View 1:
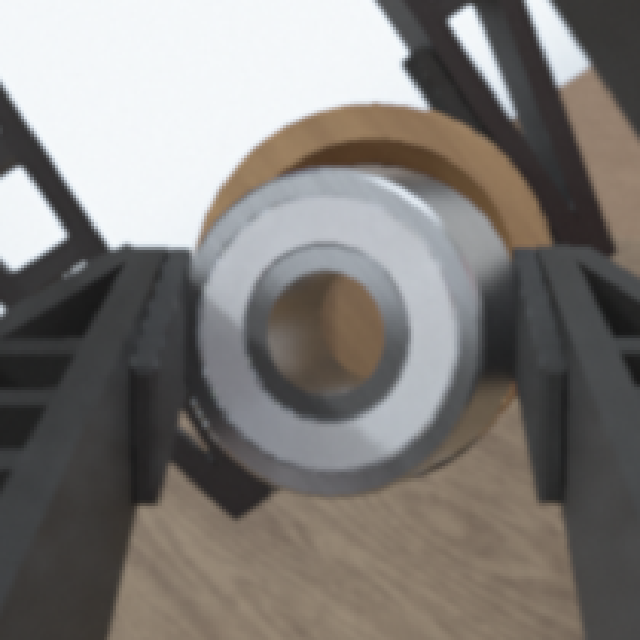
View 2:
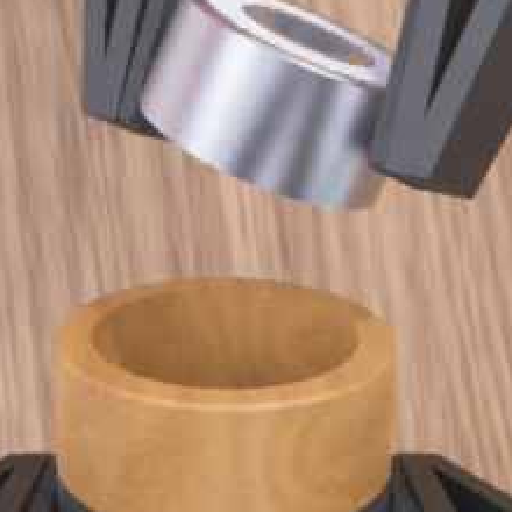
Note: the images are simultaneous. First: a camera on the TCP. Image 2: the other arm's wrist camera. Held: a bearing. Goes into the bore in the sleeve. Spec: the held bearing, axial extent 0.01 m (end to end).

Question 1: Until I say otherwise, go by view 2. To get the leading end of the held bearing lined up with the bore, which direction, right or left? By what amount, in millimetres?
left, 2.6 mm
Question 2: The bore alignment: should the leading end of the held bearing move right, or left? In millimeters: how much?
left, 2.6 mm
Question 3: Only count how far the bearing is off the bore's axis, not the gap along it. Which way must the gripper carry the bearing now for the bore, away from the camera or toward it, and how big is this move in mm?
Toward the camera, 4.1 mm.
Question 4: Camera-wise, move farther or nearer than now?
Nearer
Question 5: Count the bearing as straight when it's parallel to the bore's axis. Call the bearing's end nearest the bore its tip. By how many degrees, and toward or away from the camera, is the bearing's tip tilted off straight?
2 degrees, away from the camera.
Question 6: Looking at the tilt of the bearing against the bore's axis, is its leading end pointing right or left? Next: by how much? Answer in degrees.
left, 22°
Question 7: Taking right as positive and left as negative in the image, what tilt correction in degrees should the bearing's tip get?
22°
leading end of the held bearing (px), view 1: [375, 319]
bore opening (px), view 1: [373, 279]
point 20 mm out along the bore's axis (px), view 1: [373, 241]
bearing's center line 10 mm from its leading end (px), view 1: [327, 332]
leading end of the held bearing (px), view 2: [259, 146]
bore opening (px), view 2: [225, 334]
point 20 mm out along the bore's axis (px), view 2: [228, 103]
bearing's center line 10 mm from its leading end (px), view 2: [306, 38]
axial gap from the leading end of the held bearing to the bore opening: 15.3 mm
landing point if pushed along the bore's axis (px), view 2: [256, 316]
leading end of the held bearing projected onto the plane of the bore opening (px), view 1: [375, 341]
